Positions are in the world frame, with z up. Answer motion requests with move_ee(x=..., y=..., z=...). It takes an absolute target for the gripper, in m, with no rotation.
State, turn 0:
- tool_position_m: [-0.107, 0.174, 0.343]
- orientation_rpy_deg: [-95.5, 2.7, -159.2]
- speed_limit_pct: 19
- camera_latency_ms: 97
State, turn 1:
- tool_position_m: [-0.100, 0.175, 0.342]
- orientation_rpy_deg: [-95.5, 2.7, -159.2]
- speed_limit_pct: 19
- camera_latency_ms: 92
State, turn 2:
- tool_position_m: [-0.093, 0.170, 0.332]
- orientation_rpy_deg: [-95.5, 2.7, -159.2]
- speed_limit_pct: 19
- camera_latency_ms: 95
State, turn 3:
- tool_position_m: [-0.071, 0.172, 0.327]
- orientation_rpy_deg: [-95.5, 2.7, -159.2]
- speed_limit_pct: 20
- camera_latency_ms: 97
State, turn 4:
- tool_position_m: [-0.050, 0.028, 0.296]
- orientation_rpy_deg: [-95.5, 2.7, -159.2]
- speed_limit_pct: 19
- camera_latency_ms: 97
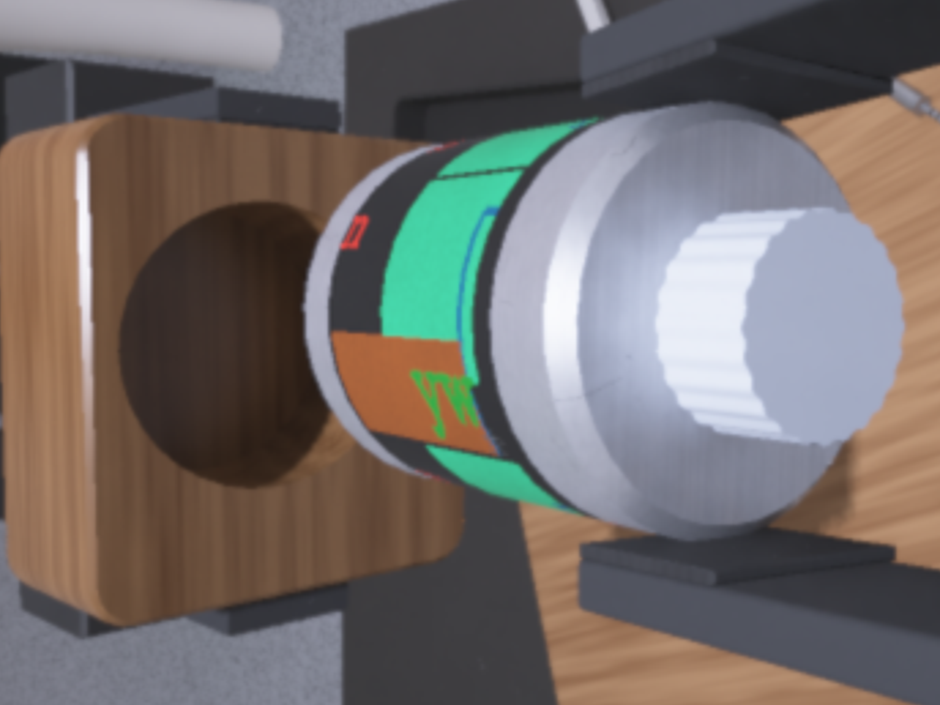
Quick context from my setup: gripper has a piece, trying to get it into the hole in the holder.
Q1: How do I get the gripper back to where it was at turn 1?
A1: move_ee(x=-0.100, y=0.175, z=0.342)

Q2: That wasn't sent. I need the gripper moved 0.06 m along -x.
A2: move_ee(x=-0.110, y=0.028, z=0.296)
